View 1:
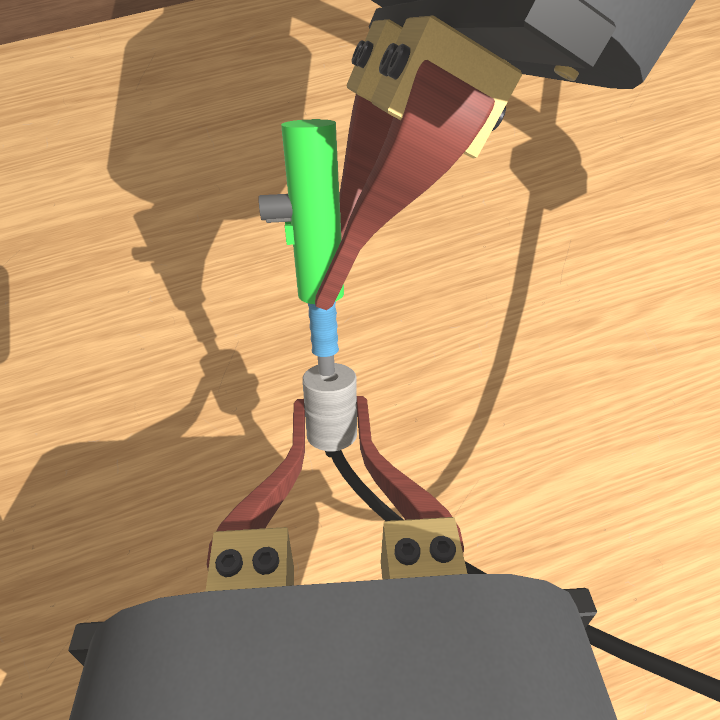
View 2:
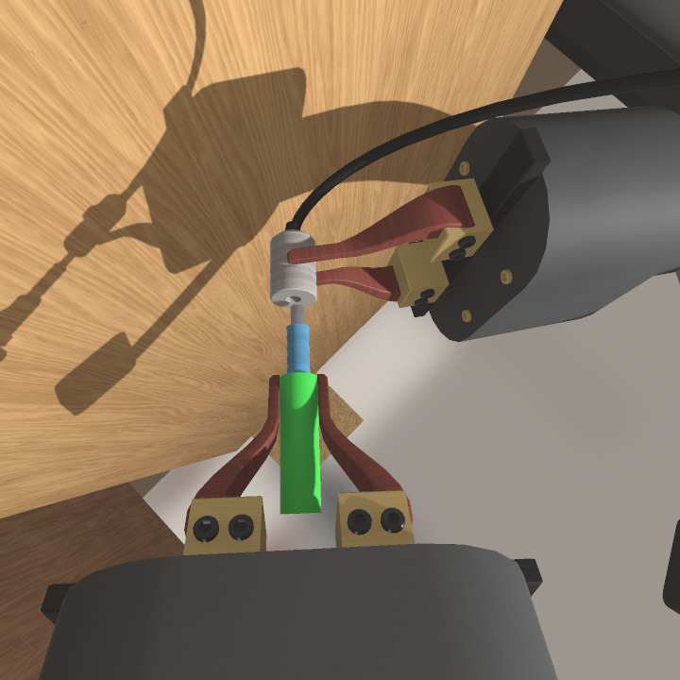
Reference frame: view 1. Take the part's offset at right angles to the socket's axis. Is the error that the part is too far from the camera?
No
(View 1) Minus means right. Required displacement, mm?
-0.7 mm
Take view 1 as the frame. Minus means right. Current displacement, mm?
0.7 mm
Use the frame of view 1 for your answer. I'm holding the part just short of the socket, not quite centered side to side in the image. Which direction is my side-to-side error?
Leftward.
